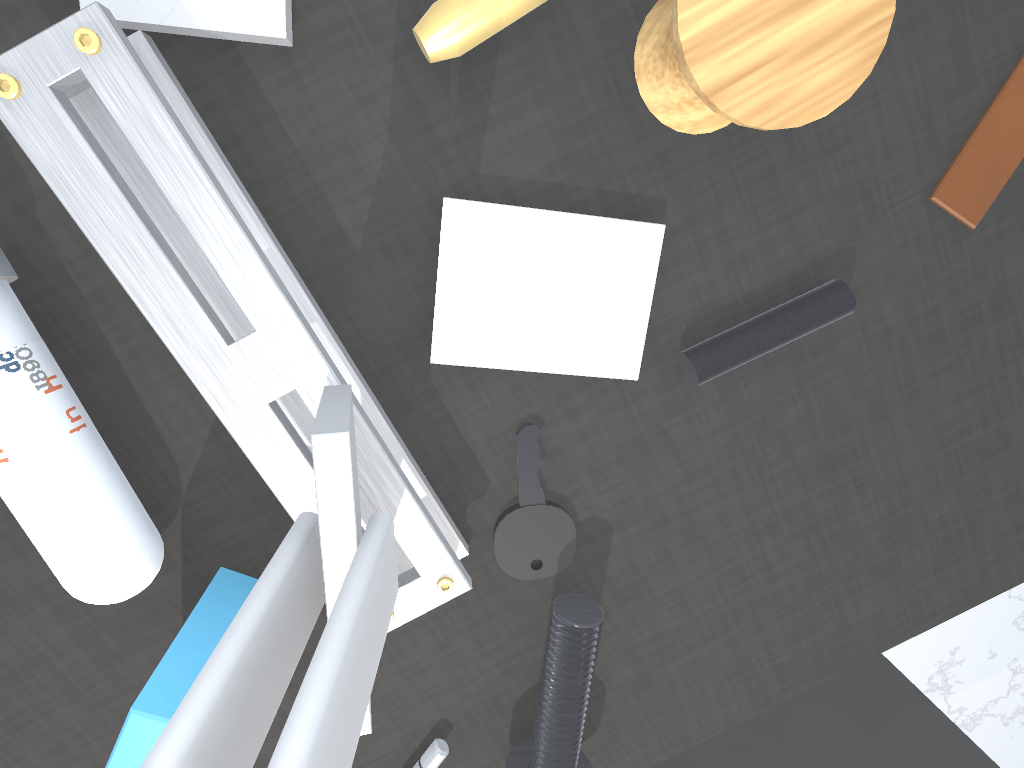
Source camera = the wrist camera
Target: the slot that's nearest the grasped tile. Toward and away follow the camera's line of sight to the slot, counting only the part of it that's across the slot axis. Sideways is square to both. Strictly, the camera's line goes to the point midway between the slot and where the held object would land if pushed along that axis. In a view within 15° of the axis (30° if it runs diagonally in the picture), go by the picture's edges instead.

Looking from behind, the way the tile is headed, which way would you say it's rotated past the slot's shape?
Clockwise.
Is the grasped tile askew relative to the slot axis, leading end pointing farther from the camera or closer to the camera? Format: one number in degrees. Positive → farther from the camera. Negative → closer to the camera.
7
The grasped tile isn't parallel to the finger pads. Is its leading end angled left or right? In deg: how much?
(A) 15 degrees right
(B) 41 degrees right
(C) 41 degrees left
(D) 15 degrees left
D
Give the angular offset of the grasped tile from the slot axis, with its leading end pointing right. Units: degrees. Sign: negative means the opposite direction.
-6
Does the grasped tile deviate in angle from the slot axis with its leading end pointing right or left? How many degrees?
6 degrees left
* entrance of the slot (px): (348, 495)
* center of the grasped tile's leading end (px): (347, 500)
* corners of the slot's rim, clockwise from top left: (268, 403), (294, 389), (420, 577), (396, 589)
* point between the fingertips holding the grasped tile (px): (350, 552)
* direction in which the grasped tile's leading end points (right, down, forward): [-0.25, -0.19, 0.95]
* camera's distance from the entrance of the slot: 15.2 cm
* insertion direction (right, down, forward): [-0.11, -0.27, 0.96]
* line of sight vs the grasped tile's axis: 22 degrees
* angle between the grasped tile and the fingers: 17 degrees
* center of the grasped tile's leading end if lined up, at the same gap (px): (347, 500)
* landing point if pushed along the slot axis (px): (348, 495)
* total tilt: 9 degrees
